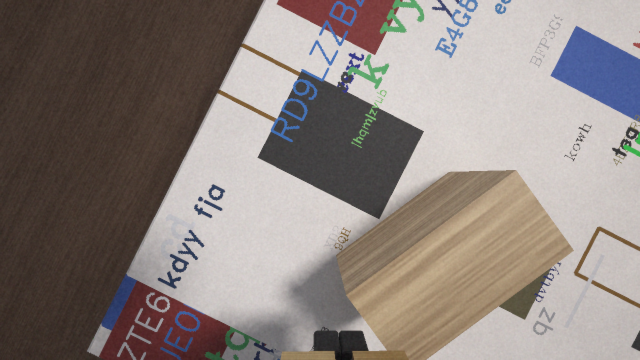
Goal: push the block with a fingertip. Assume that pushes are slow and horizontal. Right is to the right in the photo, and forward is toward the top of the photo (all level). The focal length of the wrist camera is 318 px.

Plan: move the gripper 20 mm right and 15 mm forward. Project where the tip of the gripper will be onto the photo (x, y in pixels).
[384, 323]

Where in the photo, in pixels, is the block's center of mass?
[431, 253]

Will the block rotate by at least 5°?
No.

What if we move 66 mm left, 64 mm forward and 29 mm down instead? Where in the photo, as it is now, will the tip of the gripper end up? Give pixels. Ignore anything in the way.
[207, 203]

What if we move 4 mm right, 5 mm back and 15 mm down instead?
[344, 349]

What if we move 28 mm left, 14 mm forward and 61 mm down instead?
[286, 279]

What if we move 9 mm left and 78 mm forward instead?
[318, 177]
